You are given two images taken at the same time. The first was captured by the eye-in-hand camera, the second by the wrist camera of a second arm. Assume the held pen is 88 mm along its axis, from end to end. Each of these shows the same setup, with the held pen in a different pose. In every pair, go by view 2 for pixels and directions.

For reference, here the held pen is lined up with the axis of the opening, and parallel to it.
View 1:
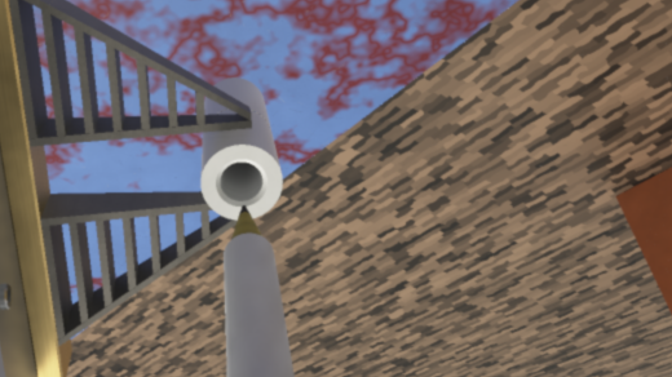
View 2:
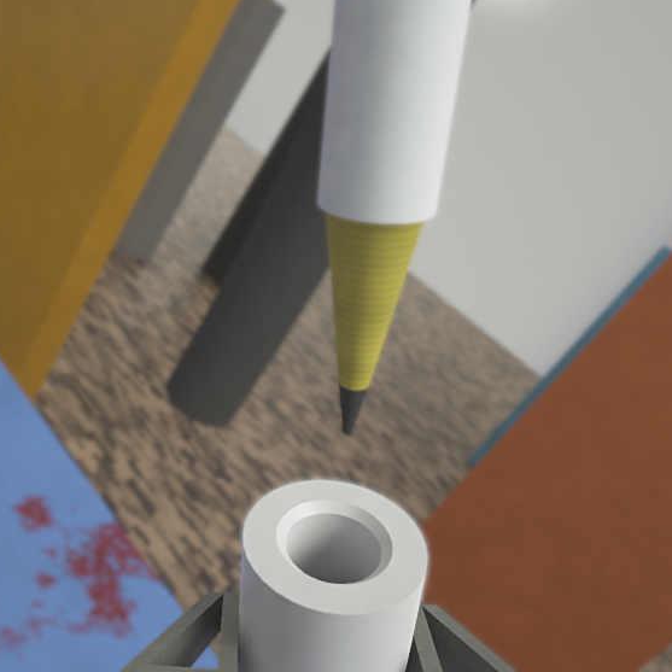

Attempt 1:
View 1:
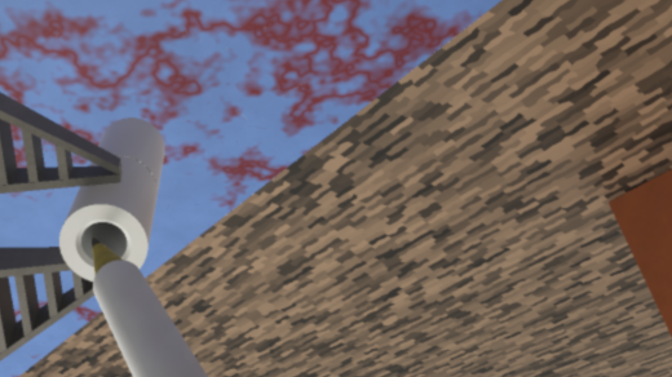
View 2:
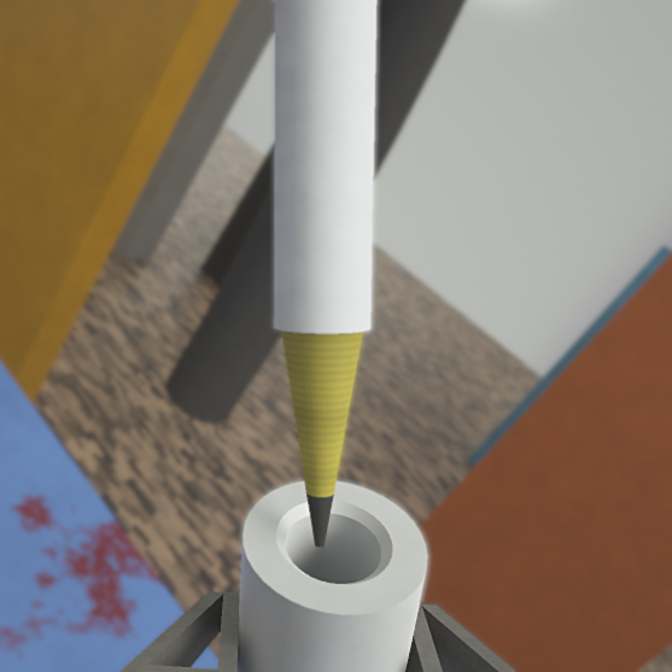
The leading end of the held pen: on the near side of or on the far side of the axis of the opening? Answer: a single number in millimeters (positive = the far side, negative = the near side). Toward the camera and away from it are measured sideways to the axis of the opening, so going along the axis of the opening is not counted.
-2
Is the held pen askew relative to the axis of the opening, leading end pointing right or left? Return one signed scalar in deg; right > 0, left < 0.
6
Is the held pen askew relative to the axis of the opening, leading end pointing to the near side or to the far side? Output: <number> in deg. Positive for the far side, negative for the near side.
-20
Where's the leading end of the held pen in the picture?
(319, 545)

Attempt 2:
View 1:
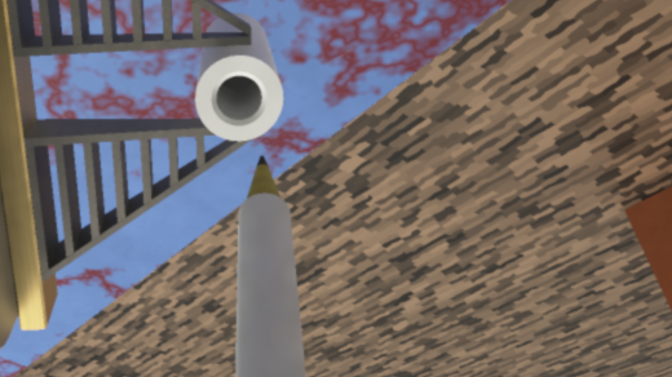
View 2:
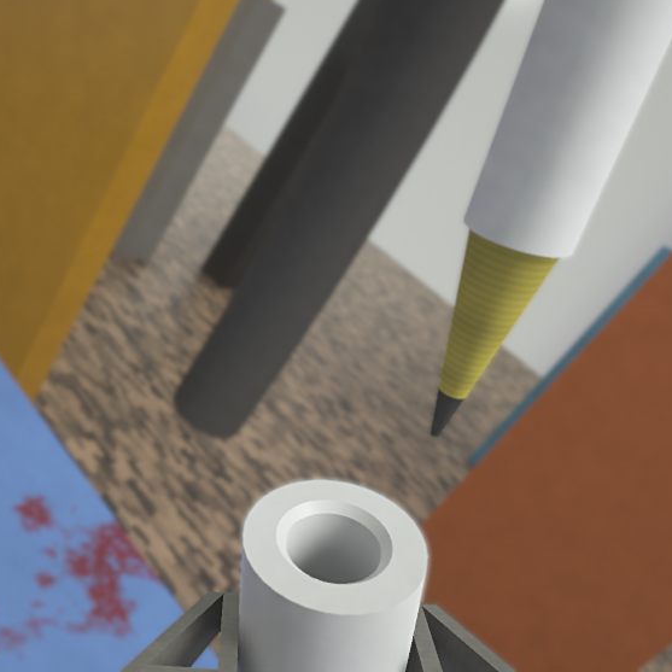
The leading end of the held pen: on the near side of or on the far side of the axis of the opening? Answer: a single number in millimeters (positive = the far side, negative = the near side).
6
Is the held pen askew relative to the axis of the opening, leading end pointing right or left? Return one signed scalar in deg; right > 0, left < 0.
-9
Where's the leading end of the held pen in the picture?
(434, 434)

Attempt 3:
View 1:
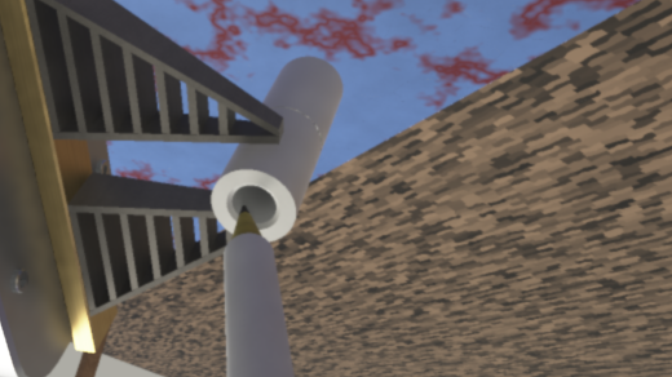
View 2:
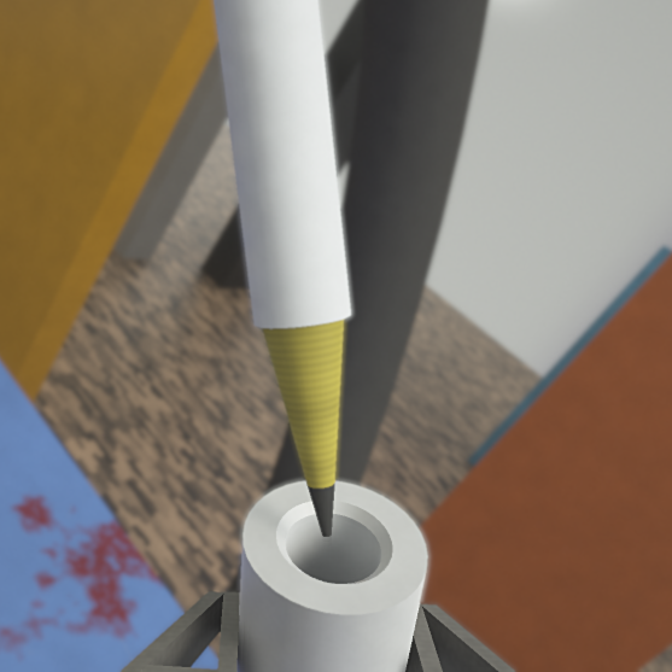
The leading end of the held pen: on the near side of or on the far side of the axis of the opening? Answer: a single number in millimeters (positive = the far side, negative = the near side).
-1
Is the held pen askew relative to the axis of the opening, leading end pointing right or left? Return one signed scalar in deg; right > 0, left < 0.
13
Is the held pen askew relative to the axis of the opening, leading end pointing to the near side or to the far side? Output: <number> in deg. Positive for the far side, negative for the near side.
-16
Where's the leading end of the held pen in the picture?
(326, 534)
